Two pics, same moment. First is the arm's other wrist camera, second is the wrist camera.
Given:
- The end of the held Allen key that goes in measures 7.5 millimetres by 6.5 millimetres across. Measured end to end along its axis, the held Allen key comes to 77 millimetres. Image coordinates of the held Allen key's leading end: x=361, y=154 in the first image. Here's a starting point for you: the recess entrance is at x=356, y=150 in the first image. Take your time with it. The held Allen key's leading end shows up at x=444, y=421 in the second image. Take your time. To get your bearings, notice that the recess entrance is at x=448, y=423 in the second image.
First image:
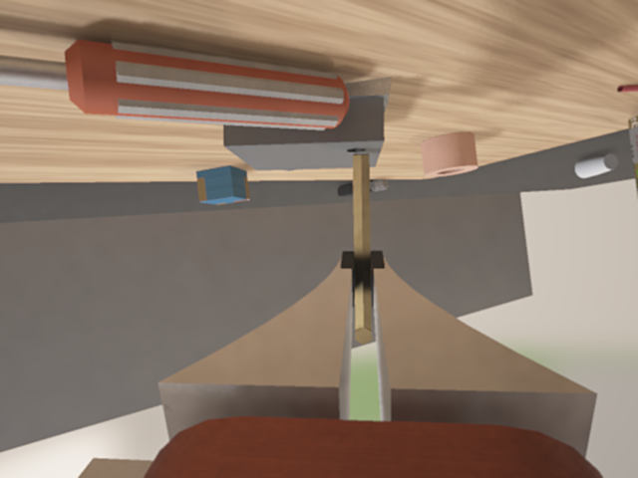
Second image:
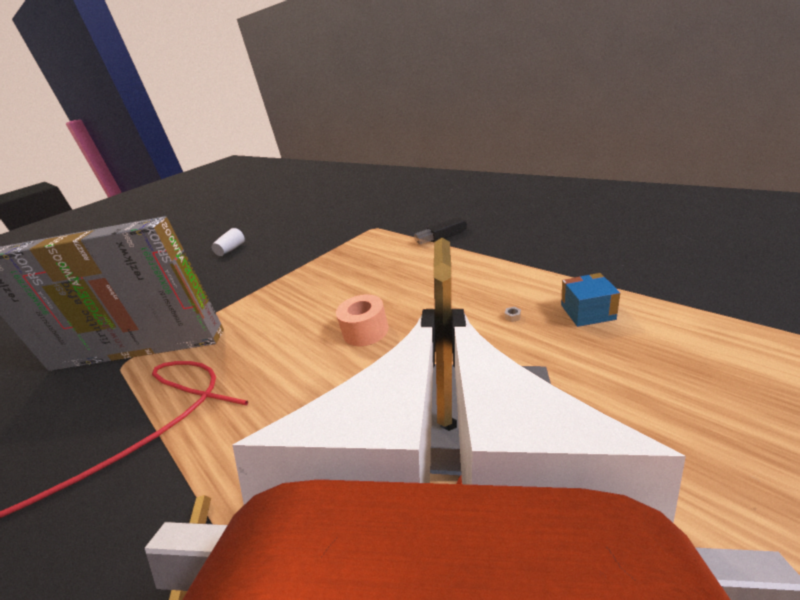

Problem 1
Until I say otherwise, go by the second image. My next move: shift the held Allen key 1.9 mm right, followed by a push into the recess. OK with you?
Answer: No. Tilt the held Allen key's rear end 8° to the near side, pivoting on its leading end. Then make that move, and slide it straight in.
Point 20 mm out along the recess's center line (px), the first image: x=356, y=201
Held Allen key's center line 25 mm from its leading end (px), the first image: x=361, y=217
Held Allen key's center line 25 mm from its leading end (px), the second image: x=443, y=375
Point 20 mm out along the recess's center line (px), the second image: x=448, y=392
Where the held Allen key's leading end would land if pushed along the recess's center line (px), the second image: x=444, y=423
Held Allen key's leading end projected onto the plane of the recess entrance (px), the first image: x=360, y=150
